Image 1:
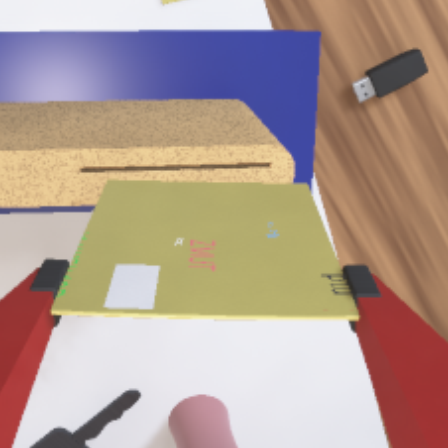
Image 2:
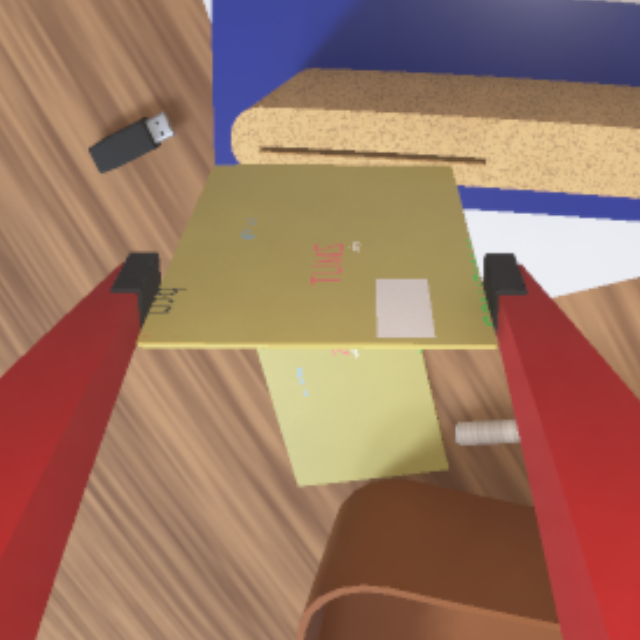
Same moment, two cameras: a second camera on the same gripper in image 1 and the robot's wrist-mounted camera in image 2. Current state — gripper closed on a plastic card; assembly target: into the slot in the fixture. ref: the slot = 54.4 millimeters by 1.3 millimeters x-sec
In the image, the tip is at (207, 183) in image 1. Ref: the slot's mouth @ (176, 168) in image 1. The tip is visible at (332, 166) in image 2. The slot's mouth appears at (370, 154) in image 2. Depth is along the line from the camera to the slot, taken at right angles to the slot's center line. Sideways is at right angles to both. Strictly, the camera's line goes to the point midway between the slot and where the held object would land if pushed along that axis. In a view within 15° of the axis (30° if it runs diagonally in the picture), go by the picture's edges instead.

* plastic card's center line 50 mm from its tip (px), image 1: (206, 246)
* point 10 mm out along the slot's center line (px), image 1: (181, 179)
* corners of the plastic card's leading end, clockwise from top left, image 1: (112, 179), (302, 183), (302, 186), (112, 182)
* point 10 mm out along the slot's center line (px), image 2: (363, 165)
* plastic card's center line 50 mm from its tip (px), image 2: (324, 252)
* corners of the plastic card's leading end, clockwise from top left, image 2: (219, 164), (445, 165), (445, 169), (220, 168)
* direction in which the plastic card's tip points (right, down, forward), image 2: [-0.04, -0.42, 0.90]
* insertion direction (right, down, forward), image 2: [0.13, -0.37, 0.92]
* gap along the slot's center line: 13.2 mm
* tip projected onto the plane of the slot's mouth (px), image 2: (343, 152)
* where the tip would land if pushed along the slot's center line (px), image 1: (199, 168)

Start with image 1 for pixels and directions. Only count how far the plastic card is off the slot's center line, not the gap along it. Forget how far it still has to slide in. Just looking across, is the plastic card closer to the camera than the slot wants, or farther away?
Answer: farther away

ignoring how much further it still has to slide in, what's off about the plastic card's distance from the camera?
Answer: it's too far

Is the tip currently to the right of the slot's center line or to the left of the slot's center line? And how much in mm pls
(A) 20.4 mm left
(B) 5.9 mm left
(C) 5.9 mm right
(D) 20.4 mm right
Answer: C

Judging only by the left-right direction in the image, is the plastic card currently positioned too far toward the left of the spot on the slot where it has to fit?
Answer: No

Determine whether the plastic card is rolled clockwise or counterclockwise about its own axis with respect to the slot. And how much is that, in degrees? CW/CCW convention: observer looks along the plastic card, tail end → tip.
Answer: 0°

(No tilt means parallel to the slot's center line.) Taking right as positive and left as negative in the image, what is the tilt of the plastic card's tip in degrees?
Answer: 8°

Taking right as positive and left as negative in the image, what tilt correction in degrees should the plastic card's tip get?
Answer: -8°

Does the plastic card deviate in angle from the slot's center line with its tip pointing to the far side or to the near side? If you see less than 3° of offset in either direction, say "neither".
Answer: far side

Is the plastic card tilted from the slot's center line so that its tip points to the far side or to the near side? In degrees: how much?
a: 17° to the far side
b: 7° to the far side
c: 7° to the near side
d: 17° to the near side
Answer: b

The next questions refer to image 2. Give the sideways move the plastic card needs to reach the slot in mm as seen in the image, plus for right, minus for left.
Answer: +6.6 mm
